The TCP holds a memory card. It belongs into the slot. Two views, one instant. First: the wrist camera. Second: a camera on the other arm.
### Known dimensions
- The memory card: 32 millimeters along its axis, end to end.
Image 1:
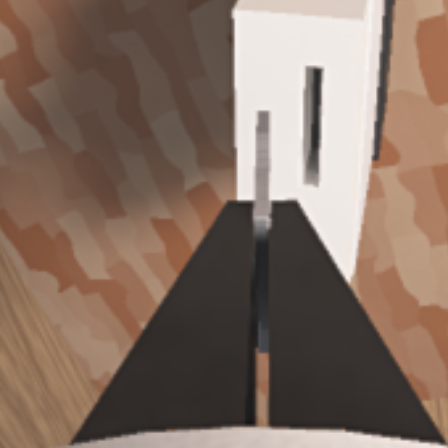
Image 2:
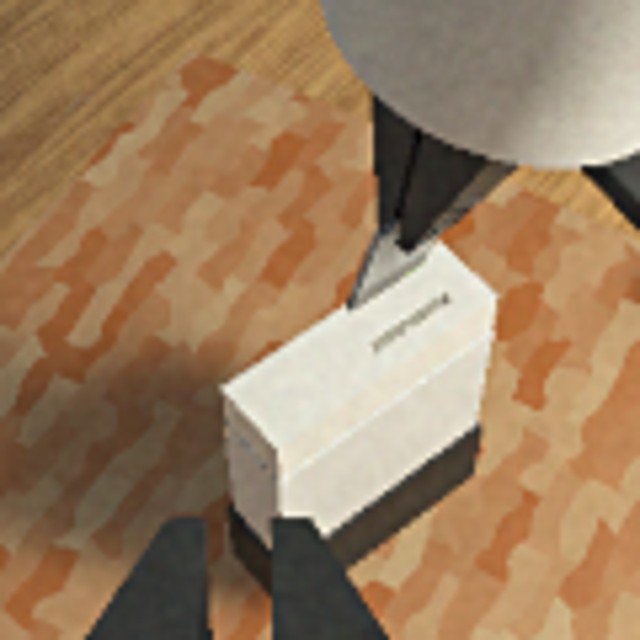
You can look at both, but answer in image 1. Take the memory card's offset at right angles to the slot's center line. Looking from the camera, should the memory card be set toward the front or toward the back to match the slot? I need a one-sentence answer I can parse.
It should be set toward the front.
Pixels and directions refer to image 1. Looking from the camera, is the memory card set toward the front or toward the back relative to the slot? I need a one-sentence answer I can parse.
It is set toward the back.
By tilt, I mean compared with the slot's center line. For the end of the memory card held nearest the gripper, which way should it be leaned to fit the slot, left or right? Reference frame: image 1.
left
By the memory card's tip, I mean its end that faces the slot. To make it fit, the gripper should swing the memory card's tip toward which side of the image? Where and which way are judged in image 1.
Right
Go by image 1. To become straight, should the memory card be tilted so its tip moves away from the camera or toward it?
It should be tilted so its tip moves toward the camera.
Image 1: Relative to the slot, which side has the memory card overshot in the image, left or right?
Left
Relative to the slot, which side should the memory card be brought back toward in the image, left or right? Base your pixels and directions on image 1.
Right
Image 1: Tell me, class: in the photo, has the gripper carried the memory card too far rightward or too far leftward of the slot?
It has carried it too far leftward.
